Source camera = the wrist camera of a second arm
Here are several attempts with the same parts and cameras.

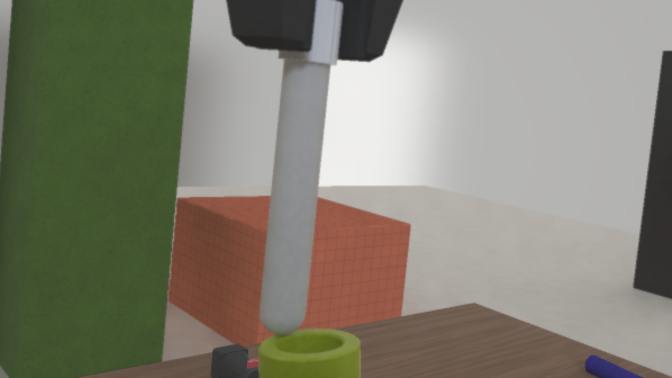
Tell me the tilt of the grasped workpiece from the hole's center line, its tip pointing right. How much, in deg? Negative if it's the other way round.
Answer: -6

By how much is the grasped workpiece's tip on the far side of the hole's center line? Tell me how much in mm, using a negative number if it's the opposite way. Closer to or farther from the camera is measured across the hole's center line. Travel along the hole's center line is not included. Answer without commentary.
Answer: 5.6

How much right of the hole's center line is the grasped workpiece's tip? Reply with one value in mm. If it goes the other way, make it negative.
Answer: -5.1

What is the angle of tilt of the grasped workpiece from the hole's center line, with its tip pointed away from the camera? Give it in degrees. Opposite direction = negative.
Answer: 4

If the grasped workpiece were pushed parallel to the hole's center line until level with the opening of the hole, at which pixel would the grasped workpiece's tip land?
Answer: (280, 334)

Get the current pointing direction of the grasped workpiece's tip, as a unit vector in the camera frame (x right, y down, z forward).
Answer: [-0.11, 0.99, 0.06]

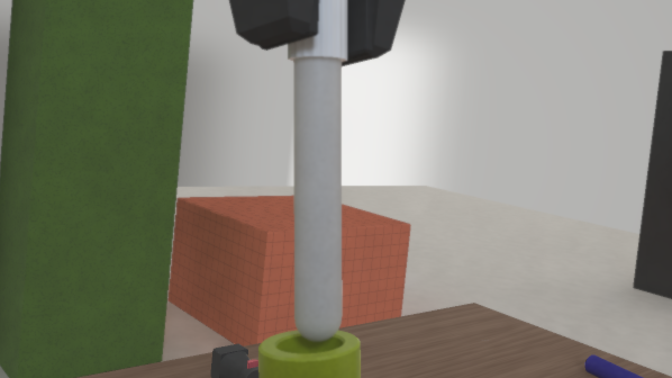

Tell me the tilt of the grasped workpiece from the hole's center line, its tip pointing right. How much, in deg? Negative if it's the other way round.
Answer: 0

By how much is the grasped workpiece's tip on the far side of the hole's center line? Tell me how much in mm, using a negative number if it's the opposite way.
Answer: 0.5

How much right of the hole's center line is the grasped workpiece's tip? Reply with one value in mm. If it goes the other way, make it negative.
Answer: 1.4

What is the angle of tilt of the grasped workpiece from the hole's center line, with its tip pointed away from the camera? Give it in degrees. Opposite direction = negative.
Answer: 0

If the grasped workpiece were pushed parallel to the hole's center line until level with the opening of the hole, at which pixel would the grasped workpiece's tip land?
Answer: (318, 341)

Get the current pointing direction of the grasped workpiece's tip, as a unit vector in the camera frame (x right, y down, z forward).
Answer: [0.00, 1.00, 0.02]

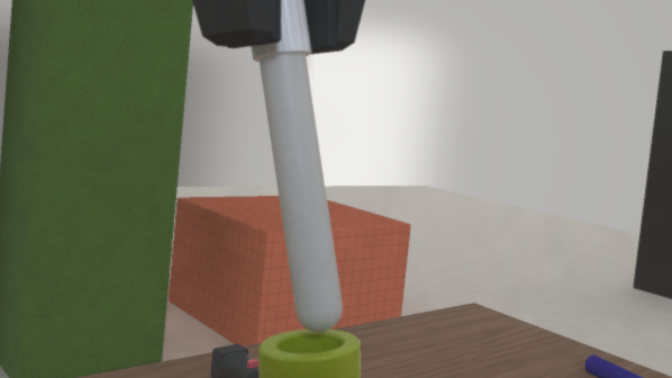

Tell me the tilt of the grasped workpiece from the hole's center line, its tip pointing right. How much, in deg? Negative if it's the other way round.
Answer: 8

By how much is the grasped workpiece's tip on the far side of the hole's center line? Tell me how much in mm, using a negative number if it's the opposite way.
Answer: 1.4

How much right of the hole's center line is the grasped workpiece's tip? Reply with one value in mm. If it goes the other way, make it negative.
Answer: 2.1

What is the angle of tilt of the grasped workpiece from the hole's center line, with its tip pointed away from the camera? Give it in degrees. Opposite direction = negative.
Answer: -3

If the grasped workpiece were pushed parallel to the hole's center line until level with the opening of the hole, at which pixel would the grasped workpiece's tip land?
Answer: (322, 339)

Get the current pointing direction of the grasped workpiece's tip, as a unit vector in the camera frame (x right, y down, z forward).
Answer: [0.15, 0.99, -0.01]

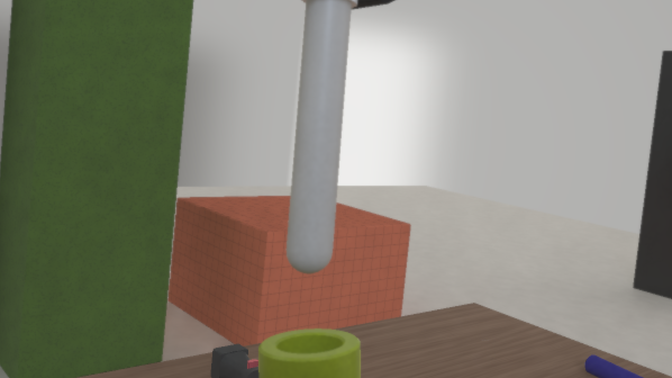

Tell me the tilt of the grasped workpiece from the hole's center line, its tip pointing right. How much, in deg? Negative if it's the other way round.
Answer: -5

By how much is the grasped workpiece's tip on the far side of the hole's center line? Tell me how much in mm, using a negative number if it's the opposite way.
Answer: 3.2

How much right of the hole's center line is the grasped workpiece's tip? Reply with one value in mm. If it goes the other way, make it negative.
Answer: -0.4

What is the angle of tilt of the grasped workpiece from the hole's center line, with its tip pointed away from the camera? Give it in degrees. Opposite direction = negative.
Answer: -3

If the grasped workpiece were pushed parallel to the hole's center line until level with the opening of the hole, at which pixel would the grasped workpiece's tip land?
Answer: (308, 337)

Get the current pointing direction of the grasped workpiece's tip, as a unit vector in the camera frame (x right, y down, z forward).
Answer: [-0.07, 1.00, -0.05]

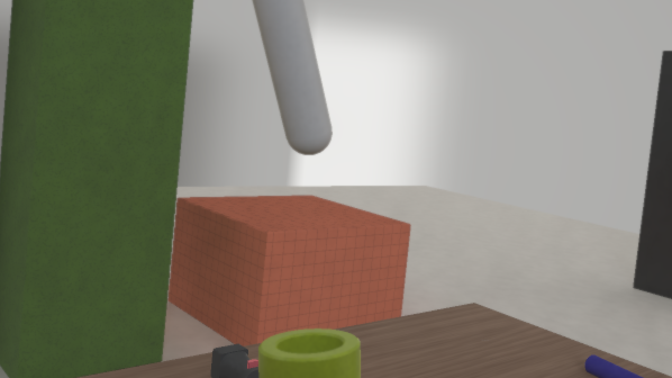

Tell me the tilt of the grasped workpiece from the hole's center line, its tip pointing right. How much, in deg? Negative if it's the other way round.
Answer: 12

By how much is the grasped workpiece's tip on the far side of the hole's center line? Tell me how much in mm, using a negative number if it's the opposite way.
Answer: 3.4

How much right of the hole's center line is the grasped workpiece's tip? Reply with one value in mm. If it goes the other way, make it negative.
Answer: 0.8

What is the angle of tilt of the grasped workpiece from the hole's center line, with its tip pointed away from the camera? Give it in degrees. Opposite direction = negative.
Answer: 15

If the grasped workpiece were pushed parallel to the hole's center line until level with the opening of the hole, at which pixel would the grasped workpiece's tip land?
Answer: (314, 336)

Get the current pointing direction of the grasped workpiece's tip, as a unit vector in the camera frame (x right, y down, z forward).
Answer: [0.17, 0.94, 0.30]

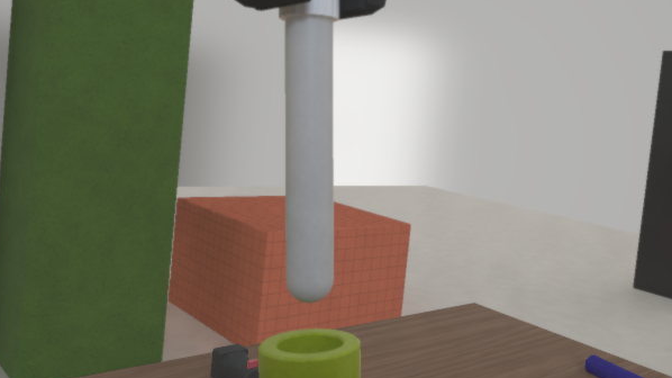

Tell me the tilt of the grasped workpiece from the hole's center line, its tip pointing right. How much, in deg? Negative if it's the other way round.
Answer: 0

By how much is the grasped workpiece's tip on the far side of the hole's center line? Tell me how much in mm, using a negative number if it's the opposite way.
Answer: 0.0

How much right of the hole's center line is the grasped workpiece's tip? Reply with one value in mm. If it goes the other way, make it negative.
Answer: 0.0

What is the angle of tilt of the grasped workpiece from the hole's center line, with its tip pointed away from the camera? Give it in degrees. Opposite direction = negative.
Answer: 0

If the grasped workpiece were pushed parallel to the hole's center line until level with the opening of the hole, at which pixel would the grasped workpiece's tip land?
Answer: (310, 342)

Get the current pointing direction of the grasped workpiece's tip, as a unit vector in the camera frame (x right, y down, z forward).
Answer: [0.00, 1.00, 0.02]

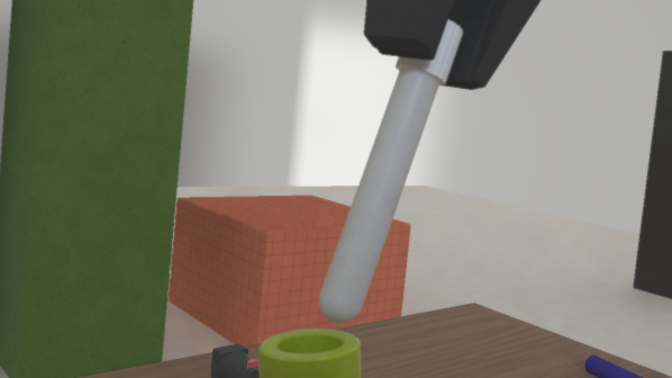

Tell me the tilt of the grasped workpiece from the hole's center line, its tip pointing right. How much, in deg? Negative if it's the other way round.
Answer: -20

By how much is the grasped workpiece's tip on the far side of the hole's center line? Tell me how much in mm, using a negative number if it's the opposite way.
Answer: 6.4

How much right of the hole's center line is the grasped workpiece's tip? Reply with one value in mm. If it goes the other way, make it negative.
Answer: 4.2

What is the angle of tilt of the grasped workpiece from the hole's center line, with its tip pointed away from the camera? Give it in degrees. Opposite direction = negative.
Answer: -6

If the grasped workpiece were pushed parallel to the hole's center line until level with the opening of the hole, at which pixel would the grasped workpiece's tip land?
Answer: (333, 330)

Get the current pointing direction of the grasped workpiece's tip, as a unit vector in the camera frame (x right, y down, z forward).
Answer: [-0.32, 0.94, -0.13]

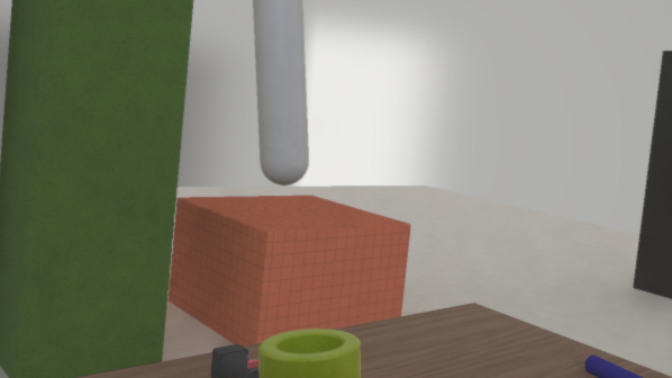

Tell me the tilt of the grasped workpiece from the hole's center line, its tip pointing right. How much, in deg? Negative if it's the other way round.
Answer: 2

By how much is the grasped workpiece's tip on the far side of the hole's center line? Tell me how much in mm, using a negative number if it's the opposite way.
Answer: -1.6

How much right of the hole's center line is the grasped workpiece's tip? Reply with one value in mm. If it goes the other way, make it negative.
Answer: -4.0

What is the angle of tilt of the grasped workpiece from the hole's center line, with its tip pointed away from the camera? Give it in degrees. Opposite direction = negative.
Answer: 1

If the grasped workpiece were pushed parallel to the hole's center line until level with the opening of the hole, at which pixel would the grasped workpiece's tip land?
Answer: (286, 346)

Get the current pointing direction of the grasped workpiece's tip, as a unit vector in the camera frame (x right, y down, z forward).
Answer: [0.03, 1.00, 0.04]
